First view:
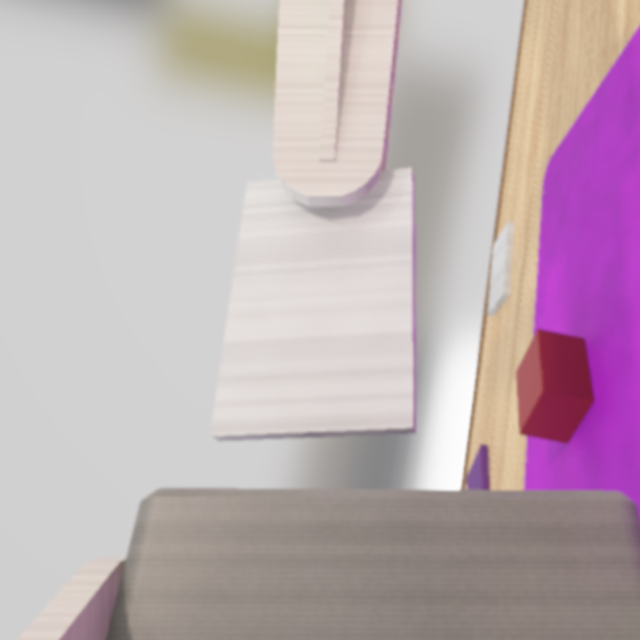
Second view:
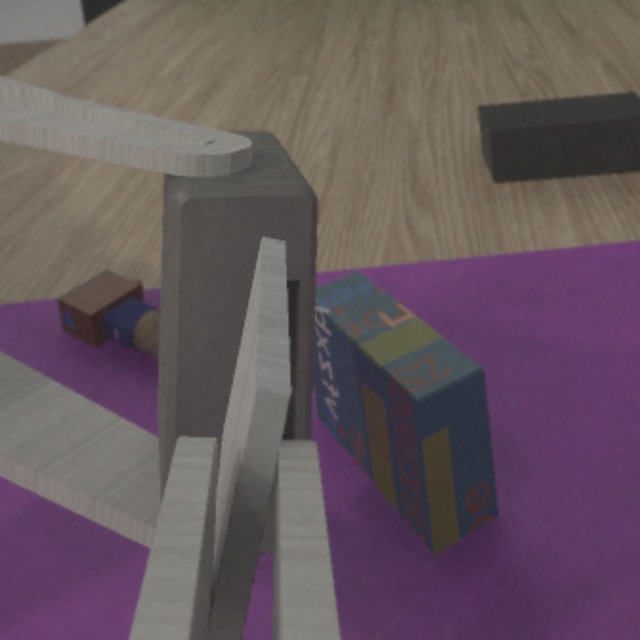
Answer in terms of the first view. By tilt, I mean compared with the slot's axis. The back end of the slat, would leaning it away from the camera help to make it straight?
Yes

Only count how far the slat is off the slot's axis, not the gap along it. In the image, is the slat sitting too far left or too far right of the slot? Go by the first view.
Left

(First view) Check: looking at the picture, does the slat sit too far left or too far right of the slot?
Too far left

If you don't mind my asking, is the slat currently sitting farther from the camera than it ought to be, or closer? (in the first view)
closer

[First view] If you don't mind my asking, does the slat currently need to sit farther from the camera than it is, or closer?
farther
